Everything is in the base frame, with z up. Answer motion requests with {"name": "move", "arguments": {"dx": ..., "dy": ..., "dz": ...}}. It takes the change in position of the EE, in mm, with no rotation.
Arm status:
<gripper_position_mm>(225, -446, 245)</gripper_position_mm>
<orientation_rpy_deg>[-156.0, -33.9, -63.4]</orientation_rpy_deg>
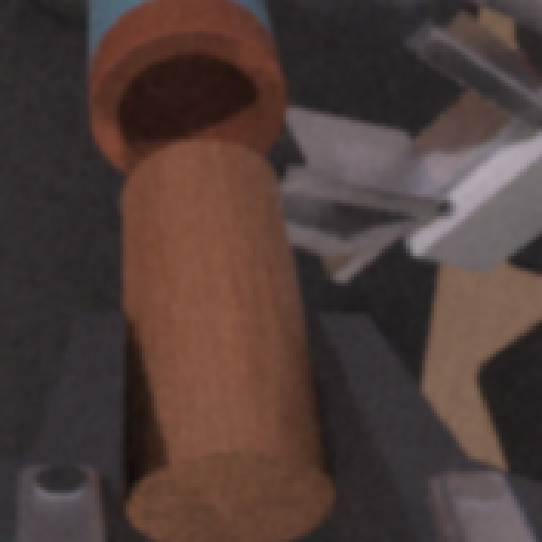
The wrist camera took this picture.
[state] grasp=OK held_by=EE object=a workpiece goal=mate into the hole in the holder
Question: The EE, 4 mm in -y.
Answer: {"name": "move", "arguments": {"dx": 0, "dy": -4, "dz": 0}}
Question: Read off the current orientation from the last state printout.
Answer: [-156.0, -33.9, -63.4]
